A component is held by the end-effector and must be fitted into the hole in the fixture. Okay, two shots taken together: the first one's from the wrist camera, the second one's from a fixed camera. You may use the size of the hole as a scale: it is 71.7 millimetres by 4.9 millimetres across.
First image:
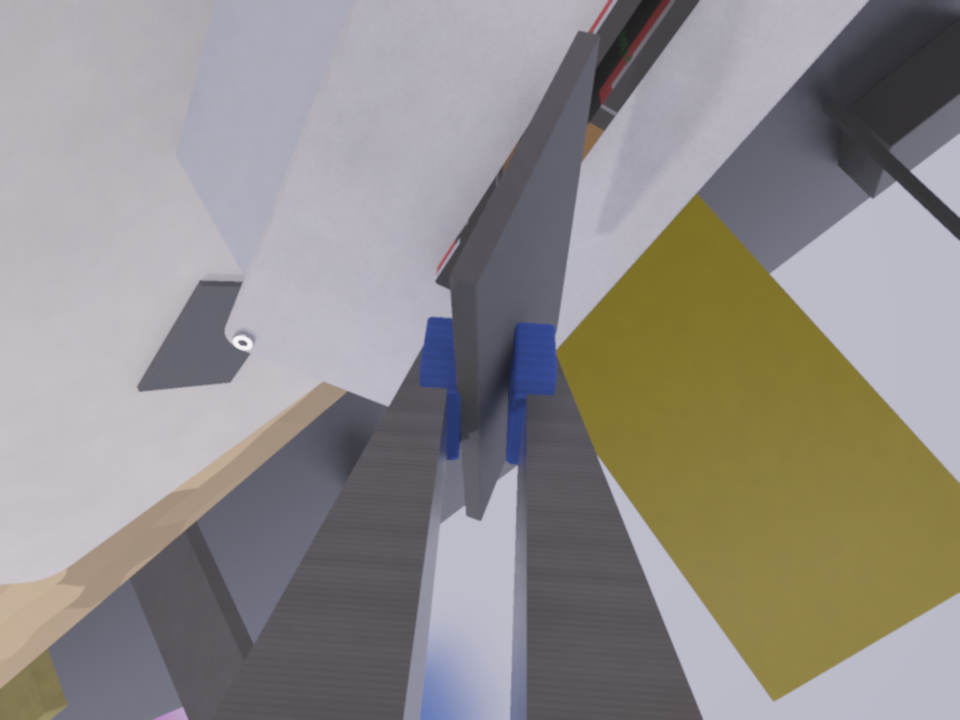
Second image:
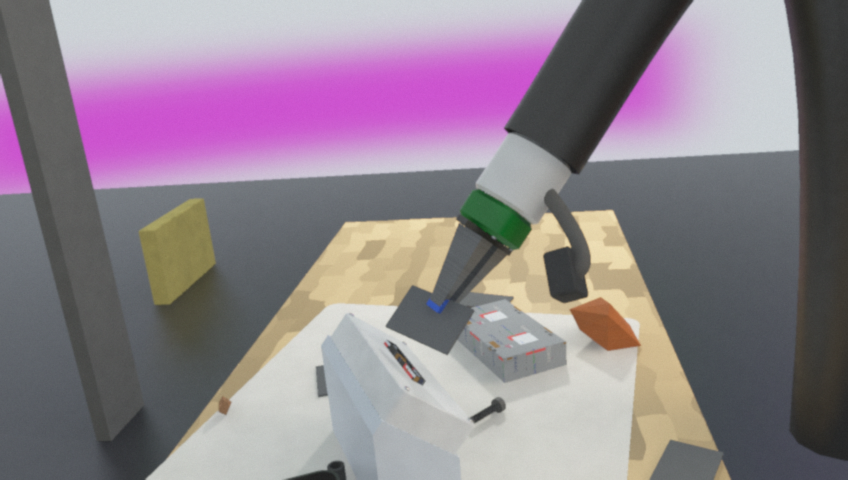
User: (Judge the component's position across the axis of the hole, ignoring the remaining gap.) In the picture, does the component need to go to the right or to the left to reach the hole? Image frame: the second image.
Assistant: It needs to go to the right.
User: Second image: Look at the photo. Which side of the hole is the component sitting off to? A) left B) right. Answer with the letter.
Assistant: A
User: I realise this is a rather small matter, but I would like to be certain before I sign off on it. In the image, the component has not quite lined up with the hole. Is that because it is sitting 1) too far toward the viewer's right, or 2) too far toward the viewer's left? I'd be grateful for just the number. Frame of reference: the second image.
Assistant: 2
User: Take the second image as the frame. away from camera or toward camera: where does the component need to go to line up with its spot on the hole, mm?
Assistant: away from camera, 2.5 mm
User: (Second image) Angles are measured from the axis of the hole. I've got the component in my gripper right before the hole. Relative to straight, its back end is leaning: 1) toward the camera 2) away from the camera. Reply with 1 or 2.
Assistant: 2
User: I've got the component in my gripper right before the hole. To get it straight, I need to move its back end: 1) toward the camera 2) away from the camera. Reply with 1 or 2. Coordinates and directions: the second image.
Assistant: 1
